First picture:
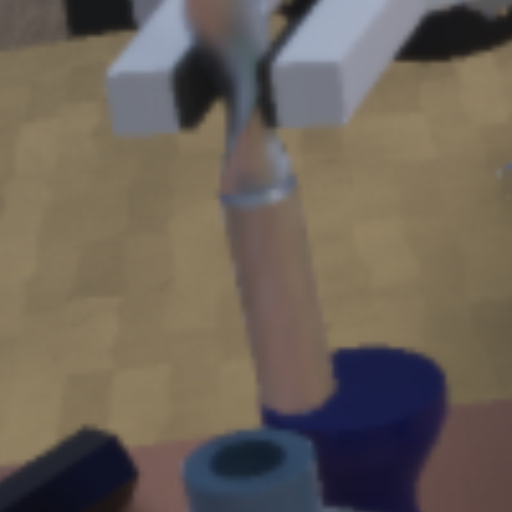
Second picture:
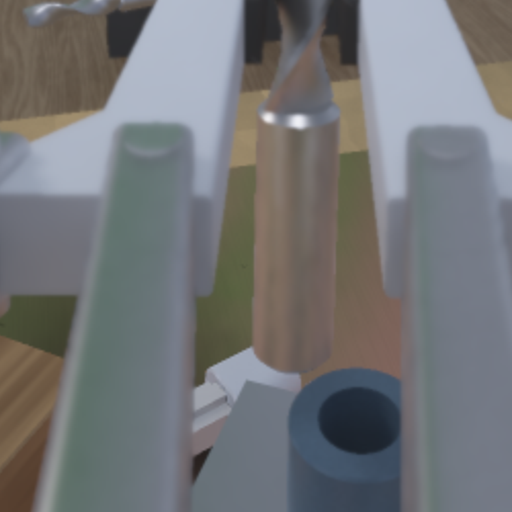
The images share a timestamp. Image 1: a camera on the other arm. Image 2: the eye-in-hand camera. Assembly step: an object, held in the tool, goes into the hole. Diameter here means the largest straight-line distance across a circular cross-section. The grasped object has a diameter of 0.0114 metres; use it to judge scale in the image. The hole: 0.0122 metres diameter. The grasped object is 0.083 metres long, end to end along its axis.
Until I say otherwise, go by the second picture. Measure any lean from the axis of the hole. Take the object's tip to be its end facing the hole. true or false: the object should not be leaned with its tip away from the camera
false

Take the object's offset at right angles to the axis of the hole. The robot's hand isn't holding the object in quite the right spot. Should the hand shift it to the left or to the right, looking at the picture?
It should shift it to the right.

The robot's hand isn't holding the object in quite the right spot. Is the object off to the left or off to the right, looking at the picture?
It's off to the left.

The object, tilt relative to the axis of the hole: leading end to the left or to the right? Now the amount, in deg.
left, 1 deg
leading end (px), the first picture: [299, 397]
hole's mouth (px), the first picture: [247, 459]
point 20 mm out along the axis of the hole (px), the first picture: [228, 343]
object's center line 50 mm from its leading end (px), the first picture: [240, 100]
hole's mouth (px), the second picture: [359, 419]
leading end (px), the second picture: [292, 353]
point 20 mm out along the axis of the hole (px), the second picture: [363, 299]
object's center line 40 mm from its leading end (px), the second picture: [299, 82]
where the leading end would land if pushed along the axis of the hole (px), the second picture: [292, 416]
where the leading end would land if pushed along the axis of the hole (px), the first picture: [308, 459]

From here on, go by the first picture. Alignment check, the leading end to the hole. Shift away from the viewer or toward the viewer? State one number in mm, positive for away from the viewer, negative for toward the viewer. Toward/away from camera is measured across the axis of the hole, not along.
3.3
